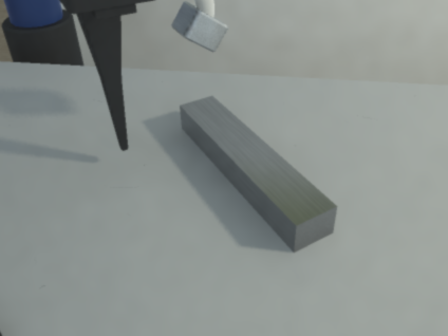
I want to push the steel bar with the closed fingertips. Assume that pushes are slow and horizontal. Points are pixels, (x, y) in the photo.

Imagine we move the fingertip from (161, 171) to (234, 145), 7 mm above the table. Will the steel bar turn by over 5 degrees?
Yes
